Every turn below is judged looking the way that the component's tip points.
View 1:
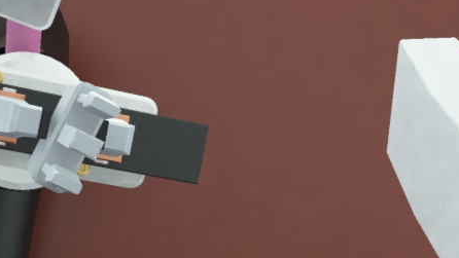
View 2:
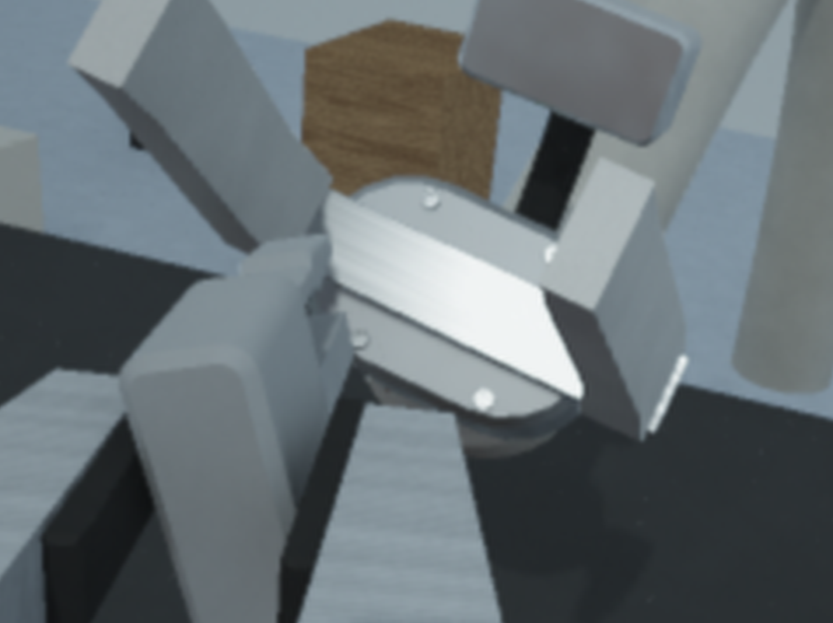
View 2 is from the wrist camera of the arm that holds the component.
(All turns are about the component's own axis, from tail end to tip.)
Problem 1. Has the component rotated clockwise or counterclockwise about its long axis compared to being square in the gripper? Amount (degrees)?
16° counterclockwise
